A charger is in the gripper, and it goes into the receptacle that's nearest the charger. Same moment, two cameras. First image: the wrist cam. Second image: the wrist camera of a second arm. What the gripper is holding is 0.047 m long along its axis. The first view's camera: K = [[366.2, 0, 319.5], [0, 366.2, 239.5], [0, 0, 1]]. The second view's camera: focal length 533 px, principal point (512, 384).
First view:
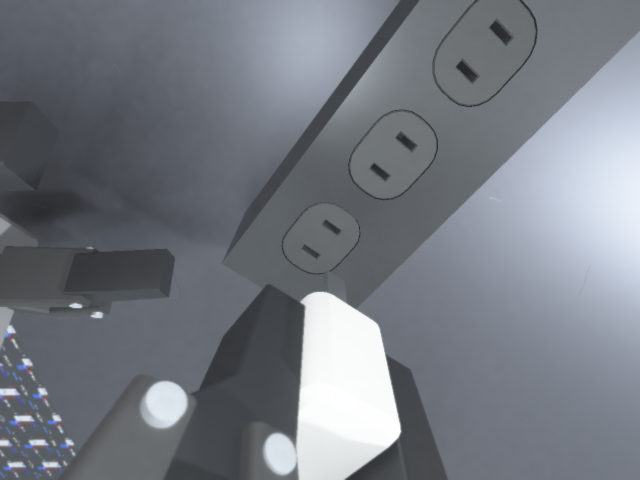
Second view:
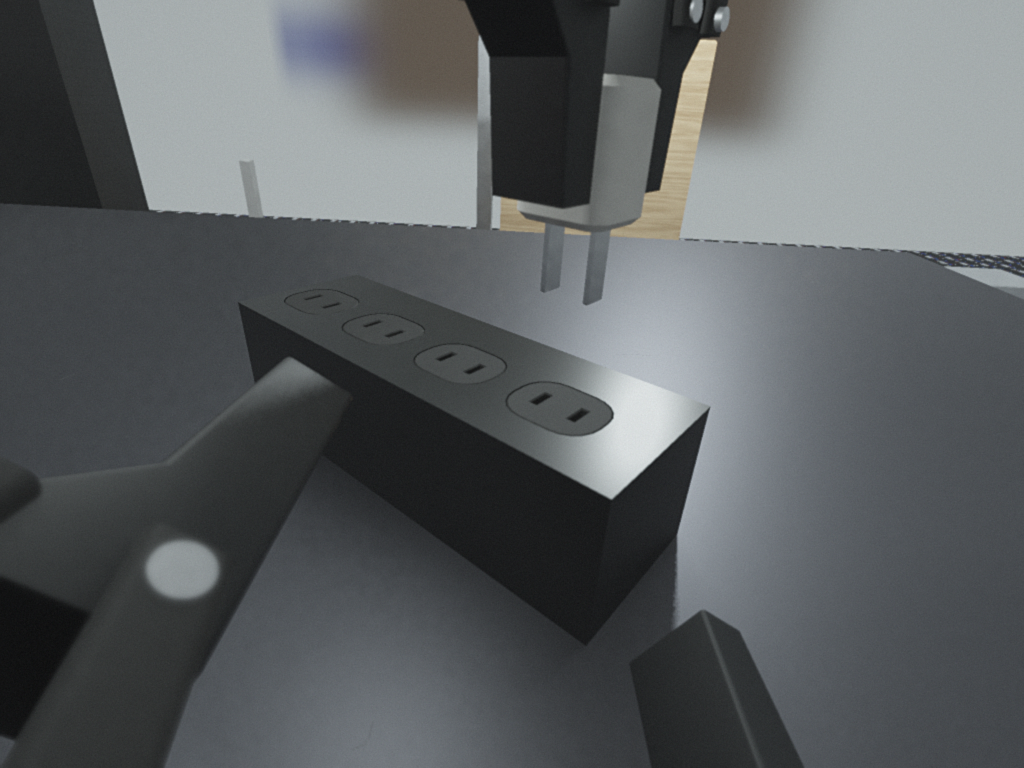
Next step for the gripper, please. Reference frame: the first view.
It's lined up and straight, so slide it straight in.

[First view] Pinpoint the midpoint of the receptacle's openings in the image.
(320, 240)

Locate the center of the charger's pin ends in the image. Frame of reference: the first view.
(320, 291)

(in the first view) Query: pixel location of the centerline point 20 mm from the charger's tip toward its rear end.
(320, 339)

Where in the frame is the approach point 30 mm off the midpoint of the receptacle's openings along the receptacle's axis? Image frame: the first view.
(320, 287)

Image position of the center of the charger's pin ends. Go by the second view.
(570, 296)

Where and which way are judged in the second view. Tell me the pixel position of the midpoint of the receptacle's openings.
(559, 406)

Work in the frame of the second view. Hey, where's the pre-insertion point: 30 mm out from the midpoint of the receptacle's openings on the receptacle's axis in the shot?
(569, 303)

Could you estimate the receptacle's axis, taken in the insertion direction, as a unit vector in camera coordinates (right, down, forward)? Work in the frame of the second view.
[-0.05, 0.88, 0.47]

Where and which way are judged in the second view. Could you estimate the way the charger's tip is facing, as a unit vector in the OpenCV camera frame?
[-0.05, 0.88, 0.47]

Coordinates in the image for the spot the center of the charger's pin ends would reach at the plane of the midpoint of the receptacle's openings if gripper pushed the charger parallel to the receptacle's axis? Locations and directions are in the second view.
(559, 406)

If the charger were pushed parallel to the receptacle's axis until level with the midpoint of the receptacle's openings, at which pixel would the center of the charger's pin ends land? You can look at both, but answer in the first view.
(320, 240)
